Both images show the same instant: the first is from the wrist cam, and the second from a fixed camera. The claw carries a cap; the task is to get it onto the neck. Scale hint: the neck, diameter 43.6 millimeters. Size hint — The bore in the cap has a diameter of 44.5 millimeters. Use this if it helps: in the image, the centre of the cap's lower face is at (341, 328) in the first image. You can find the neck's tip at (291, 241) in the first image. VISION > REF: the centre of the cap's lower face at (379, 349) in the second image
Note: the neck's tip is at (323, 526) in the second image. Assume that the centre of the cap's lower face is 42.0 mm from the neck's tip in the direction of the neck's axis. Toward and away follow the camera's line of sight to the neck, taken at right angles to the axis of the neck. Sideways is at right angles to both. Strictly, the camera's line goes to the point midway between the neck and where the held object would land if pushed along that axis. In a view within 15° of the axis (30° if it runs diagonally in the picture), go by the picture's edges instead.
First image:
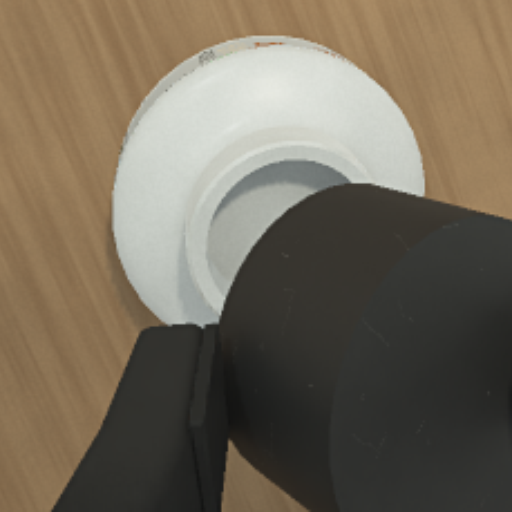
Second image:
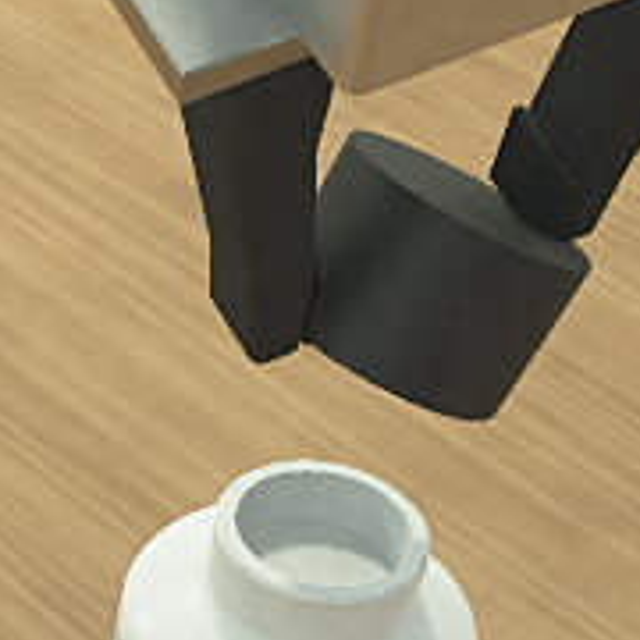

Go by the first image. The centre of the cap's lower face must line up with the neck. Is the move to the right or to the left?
left
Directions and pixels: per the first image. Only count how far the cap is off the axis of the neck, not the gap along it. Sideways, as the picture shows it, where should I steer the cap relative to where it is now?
Further left
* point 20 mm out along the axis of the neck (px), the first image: (306, 279)
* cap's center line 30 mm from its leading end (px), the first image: (466, 388)
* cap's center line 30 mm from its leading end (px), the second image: (470, 200)
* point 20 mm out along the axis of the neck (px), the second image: (344, 447)
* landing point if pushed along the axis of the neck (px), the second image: (332, 523)
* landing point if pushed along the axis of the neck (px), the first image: (301, 237)
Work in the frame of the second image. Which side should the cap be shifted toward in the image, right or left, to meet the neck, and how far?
Left, 2 mm
